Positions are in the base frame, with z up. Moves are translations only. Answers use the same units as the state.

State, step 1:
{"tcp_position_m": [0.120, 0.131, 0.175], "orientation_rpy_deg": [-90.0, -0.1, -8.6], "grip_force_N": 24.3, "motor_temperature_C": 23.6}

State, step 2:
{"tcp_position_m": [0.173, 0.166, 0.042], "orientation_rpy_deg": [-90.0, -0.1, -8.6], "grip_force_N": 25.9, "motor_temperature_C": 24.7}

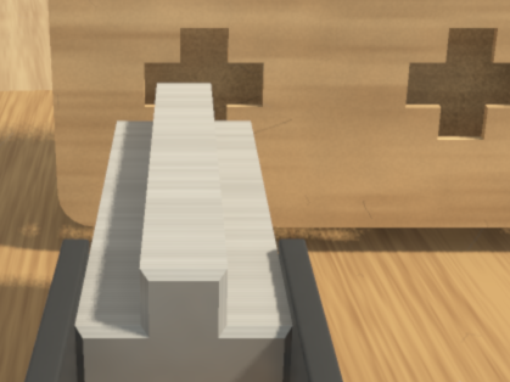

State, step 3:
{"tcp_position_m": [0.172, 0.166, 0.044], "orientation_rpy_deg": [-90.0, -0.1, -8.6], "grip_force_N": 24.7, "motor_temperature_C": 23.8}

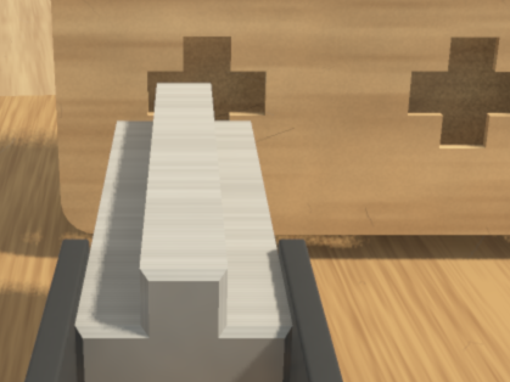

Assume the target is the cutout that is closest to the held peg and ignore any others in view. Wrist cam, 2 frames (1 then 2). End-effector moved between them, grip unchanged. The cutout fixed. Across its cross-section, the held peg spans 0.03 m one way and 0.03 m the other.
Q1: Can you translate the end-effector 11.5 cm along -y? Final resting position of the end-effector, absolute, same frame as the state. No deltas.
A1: [0.172, 0.051, 0.044]
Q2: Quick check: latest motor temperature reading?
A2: 23.8 C
